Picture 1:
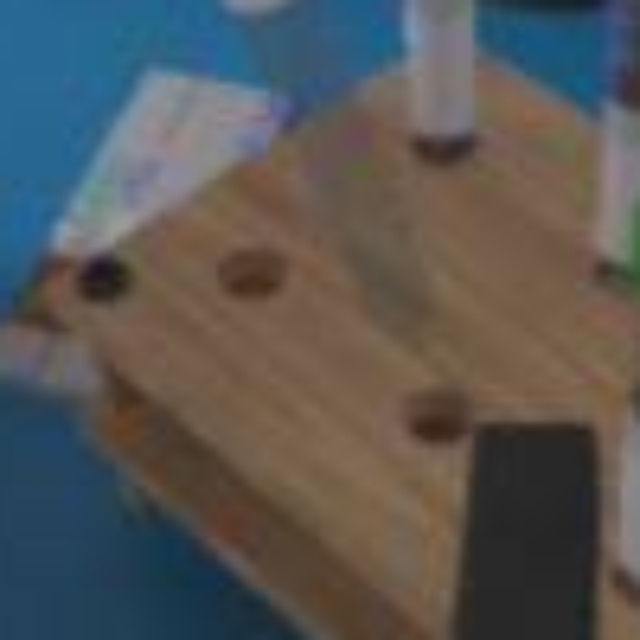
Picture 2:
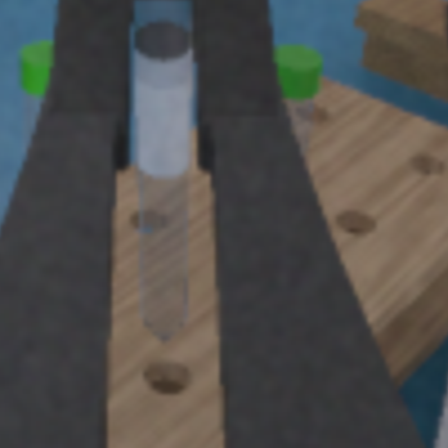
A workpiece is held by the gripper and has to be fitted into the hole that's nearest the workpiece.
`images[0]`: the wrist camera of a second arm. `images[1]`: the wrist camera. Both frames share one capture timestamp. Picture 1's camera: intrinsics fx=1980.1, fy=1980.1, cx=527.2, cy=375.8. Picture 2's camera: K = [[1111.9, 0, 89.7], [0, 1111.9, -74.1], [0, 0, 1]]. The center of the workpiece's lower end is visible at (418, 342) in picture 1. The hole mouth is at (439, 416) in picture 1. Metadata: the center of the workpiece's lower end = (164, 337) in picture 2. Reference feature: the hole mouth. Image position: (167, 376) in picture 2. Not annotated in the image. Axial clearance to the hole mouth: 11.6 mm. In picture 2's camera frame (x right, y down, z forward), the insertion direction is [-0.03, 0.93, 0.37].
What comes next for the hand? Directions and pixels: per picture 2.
Tilt the workpiece's upper end 2 deg right and 16 deg away from the camera, pivoting on its tip. Shift the workpiece 1.1 mm right and 2.4 mm away from the camera. Then slide it straight in.
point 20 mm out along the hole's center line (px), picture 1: (436, 301)
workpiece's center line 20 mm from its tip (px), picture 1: (363, 214)
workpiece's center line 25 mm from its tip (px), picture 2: (164, 254)
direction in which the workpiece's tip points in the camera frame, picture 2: [0.04, 0.79, 0.61]
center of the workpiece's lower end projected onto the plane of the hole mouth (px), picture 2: (161, 385)
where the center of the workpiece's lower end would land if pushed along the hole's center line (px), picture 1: (421, 407)

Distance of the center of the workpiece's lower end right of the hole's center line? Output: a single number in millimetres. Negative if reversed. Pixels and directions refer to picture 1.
-2.1
